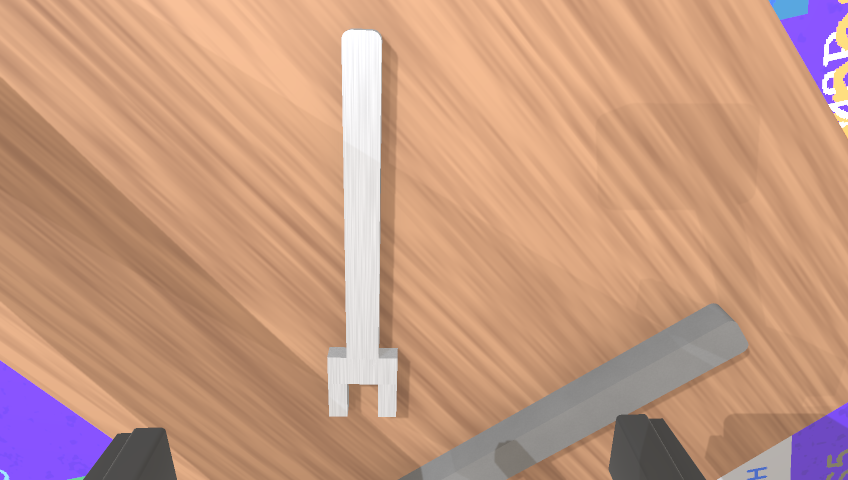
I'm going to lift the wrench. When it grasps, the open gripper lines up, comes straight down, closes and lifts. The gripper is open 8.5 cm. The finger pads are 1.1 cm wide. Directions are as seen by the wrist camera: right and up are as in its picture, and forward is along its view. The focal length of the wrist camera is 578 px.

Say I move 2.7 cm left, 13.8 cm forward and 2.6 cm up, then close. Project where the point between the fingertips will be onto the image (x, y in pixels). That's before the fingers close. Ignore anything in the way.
[348, 274]

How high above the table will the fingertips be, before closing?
1.3 cm

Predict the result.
The fingers miss it, and close on air.
